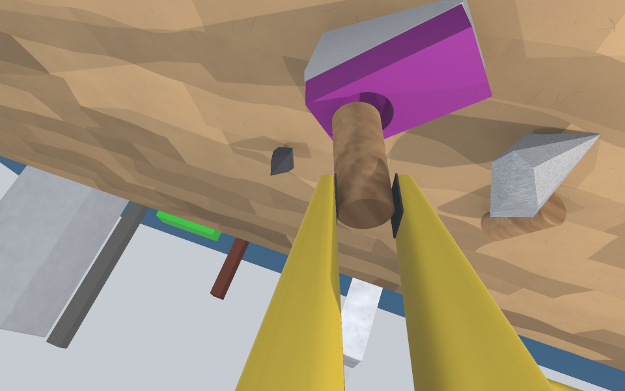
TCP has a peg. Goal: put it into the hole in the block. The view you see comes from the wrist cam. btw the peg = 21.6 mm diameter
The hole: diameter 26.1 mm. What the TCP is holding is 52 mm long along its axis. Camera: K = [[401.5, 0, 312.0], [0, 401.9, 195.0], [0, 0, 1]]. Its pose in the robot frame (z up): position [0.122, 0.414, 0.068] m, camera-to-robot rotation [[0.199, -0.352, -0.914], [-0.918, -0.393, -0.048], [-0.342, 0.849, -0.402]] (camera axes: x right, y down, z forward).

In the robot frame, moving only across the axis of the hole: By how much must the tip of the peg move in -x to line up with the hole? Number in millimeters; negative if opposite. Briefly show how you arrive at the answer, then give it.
Move right ≈ 4.1 mm, along [0.36, -0.86, -0.37]
Move away from the camera ≈ 1.2 mm, along [-0.89, -0.43, 0.14]
x: 4.1 × 0.36 + 1.2 × -0.89 = 0.4 mm
=> -0.4
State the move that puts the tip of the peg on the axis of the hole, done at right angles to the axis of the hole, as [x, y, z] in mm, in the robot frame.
[0.4, -4.0, -1.3]
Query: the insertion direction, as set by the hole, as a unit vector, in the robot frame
[-0.28, 0.28, -0.92]
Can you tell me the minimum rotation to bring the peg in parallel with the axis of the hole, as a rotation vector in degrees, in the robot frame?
[0, 0, 0]
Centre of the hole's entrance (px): (364, 115)
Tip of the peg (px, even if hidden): (355, 119)
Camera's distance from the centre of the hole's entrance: 18.7 cm
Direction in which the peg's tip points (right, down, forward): [0.00, -0.79, 0.61]
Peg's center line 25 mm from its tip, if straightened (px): (360, 160)
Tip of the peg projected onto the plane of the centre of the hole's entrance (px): (355, 114)
